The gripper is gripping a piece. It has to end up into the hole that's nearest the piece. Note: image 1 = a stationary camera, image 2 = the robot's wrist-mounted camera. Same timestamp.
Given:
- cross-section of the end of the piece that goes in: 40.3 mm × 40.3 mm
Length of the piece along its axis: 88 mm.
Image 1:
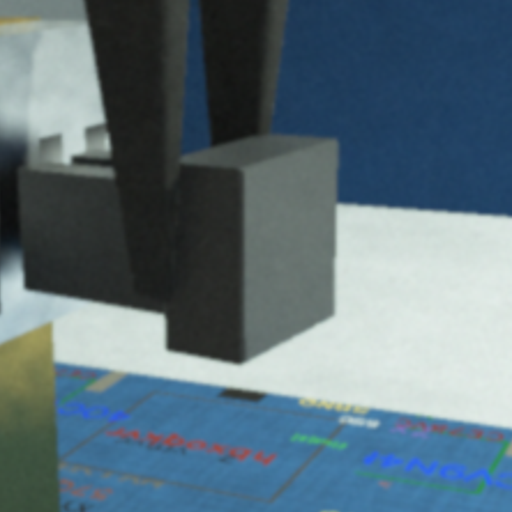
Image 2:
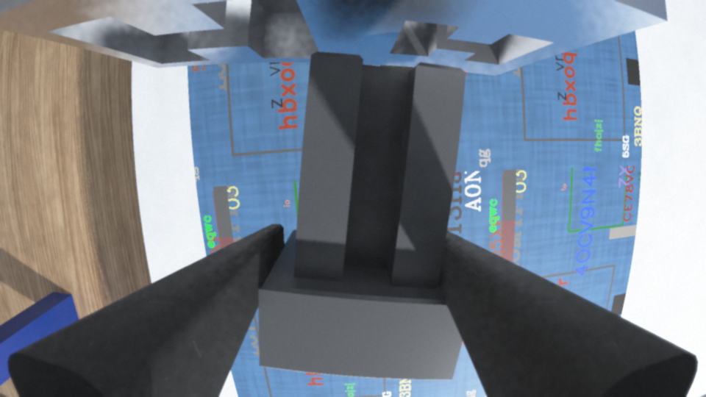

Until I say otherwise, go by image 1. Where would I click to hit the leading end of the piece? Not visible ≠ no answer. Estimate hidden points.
(57, 217)
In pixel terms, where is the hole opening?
(75, 187)
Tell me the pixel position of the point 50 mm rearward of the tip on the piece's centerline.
(183, 234)
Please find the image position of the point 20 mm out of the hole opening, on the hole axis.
(123, 192)
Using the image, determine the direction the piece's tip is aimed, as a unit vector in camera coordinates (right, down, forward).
[-0.78, -0.12, 0.62]
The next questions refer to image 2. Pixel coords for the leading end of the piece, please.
(383, 69)
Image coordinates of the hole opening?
(462, 46)
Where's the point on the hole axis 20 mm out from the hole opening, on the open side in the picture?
(460, 110)
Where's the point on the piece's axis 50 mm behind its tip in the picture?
(367, 227)
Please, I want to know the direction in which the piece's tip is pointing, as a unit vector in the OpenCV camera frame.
[0.10, -0.98, -0.18]
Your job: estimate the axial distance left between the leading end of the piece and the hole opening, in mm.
8.5 mm
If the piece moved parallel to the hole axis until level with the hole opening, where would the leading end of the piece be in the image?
(384, 43)
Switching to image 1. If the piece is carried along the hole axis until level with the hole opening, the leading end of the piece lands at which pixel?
(36, 215)
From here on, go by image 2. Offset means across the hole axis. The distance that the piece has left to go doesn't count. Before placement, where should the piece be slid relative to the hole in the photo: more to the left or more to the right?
It should be slid more to the right.
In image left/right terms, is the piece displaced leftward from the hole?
Yes
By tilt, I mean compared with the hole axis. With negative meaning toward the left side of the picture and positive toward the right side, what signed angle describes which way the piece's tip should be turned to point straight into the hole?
-3.1°
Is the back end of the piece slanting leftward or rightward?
It slants leftward.
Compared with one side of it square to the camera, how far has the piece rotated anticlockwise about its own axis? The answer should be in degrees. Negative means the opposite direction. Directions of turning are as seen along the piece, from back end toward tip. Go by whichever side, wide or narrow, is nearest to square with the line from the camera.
-3.8
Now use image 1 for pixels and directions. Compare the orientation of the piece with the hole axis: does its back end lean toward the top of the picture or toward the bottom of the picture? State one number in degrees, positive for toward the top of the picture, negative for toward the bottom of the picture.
-0.8
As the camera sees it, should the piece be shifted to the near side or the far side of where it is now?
the far side
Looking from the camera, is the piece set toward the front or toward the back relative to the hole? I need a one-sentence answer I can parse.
It is set toward the front.
